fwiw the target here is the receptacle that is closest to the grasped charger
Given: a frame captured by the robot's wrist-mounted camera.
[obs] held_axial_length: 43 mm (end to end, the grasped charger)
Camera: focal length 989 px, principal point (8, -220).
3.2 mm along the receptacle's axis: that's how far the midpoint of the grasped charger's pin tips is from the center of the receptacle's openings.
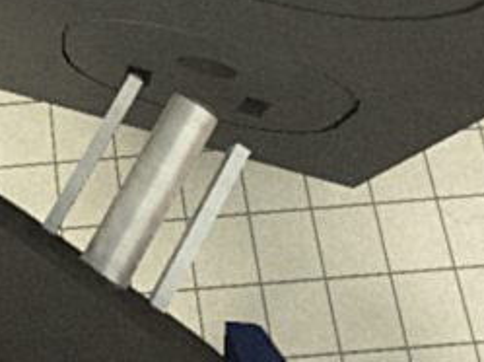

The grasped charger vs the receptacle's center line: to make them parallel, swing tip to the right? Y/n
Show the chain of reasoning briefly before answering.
Tip at (192, 107)
20 mm back along its center line: (91, 289)
If it were straight, that would be at (152, 321)
The difference has a component of 67.8 px to the left
At about 10.79 px/mm, that's 67.8 / 10.79 = 6.3 mm
Its rear end leans asin(6.3 / 20) = 18° that way, so its tip points to the right
Answer: No
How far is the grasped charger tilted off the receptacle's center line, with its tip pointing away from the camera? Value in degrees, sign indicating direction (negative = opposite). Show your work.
If it were straight, the grasped charger would be seen about 77° from end-on
It's seen about 83° from end-on
Its rear end leans 83 - 77 = 6° further from the camera, so its tip points nearer to the camera
Answer: -6
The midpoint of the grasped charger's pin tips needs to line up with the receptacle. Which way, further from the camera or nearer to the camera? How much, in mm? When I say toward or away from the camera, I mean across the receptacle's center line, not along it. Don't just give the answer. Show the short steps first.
Tip at (192, 107), receptacle at (200, 80)
Gap along the axis ≈ 3.2 mm
Pushed straight in, it lands at (198, 77)
Its miss has a component of 2.7 px nearer to the camera
Scale that way ≈ 2.44 px/mm
Offset = 2.7 / 2.44 = 1.1 mm
Answer: Further, 1.1 mm
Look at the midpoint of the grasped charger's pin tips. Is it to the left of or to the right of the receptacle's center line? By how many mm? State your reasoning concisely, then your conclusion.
Tip at (192, 107), receptacle at (200, 80)
Gap along the axis ≈ 3.2 mm
Pushed straight in, it lands at (198, 77)
Its miss has a component of 3.0 px to the left
Scale that way ≈ 9.85 px/mm
Offset = 3.0 / 9.85 = 0.3 mm
Answer: Left, 0.3 mm
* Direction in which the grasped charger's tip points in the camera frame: [0.55, -0.79, 0.28]
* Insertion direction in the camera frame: [0.27, -0.84, 0.46]
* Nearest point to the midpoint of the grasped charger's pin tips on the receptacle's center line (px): (195, 110)
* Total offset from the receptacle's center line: 1.2 mm
